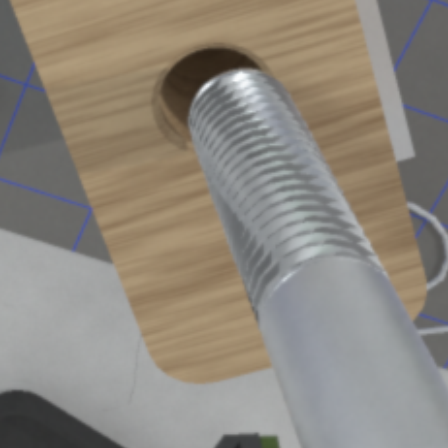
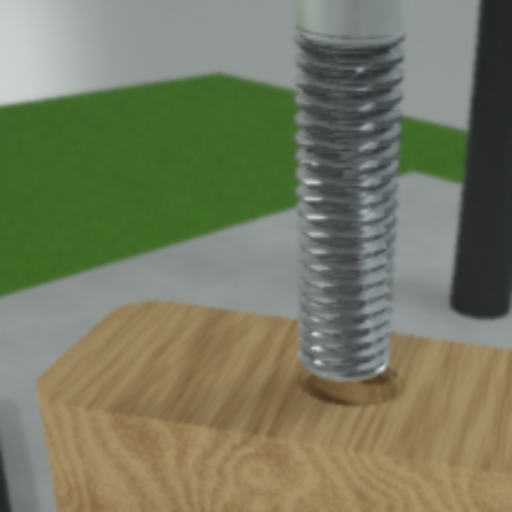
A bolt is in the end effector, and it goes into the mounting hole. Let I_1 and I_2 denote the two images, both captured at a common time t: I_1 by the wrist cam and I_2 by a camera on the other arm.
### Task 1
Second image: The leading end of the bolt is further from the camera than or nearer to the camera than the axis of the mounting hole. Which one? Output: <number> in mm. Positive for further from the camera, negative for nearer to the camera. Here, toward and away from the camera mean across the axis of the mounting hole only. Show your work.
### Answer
The second image: tip at (344, 360), mounting hole at (350, 381)
The first image: tip at (239, 115), mounting hole at (215, 101)
Let g be the gap along the axis, d the offset away from the second image's camera, and s the offset to the right in the second image
s ≈ -1.7 mm
In the second image it looks 4.2 mm out along the axis: 0.9 g + 0.44 d = 4.2
In the first image it looks 3.9 mm across the axis (right is positive): -0.96 d - 0.29 s = 3.9
Solving: g = 6.4 mm, d = -3.5 mm
Answer: -3.5
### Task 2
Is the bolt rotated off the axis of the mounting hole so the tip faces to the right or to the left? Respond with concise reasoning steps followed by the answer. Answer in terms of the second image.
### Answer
Tip at (344, 360)
50 mm back along its center line: (348, 114)
If it were straight, that would be at (356, 108)
The difference has a component of 7.5 px to the left
At about 5.47 px/mm, that's 7.5 / 5.47 = 1.4 mm
Its tail end leans asin(1.4 / 50) = 2° that way, so its tip points to the right
Answer: right
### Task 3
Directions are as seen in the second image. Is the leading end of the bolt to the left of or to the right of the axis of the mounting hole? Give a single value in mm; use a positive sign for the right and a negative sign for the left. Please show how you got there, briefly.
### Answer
Tip at (344, 360), mounting hole at (350, 381)
Gap along the axis ≈ 6.4 mm
Pushed straight in, it lands at (342, 387)
Its miss has a component of 7.5 px to the left
Scale that way ≈ 4.48 px/mm
Offset = 7.5 / 4.48 = 1.7 mm
Answer: -1.7
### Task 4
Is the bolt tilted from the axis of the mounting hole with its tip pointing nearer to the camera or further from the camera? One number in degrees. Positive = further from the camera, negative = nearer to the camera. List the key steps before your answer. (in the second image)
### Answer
If it were straight, the bolt would be seen about 65° from end-on
It's seen about 61° from end-on
Its tail end leans 65 - 61 = 4° nearer to the camera, so its tip points further from the camera
Answer: 4
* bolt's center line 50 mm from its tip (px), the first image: (304, 261)
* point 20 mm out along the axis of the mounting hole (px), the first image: (225, 151)
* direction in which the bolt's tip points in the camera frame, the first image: [-0.09, -0.44, 0.89]
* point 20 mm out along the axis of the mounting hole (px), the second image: (355, 294)
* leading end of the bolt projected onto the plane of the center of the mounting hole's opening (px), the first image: (235, 99)
